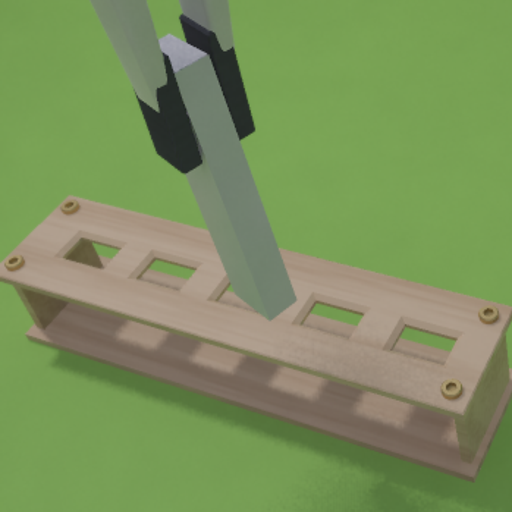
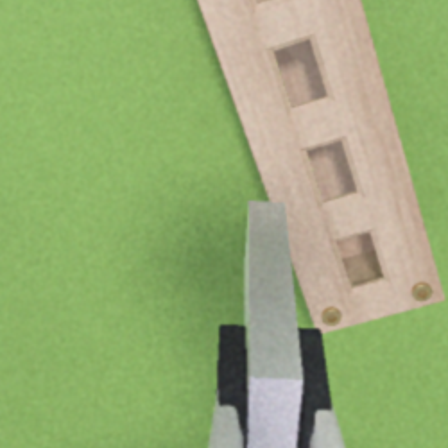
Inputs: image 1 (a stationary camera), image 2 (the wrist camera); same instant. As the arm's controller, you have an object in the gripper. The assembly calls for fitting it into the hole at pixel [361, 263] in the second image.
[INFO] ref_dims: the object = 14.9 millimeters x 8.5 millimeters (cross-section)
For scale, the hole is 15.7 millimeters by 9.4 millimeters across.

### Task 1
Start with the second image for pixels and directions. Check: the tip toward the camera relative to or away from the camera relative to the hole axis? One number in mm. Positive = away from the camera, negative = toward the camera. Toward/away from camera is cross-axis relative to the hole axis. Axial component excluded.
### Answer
-28
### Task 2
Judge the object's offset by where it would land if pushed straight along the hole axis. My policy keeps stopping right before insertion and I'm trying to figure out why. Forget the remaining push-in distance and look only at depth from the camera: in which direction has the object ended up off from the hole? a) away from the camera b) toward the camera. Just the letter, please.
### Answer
b
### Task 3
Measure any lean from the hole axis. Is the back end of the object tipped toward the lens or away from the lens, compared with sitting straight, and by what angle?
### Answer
Toward the lens, 4°
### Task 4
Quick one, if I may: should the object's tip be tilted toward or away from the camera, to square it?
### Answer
Toward
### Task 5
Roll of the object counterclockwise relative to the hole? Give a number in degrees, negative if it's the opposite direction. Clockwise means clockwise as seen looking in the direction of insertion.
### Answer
-22
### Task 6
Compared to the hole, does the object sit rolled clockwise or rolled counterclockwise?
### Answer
clockwise
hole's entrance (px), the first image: x=423, y=341
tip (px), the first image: x=266, y=298
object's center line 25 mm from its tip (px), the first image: x=237, y=223
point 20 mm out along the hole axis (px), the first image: x=414, y=290
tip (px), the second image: x=264, y=230
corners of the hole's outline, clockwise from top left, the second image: x=336, y=244, x=370, y=234, x=385, y=282, x=352, y=291
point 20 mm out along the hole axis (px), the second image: x=370, y=304
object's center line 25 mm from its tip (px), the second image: x=267, y=280
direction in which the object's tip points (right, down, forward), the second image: [0.03, -0.39, 0.92]
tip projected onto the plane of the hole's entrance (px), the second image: x=262, y=182
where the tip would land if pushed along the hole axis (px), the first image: x=287, y=362
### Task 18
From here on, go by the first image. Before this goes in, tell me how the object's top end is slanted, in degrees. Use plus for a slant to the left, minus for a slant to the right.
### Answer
+2°
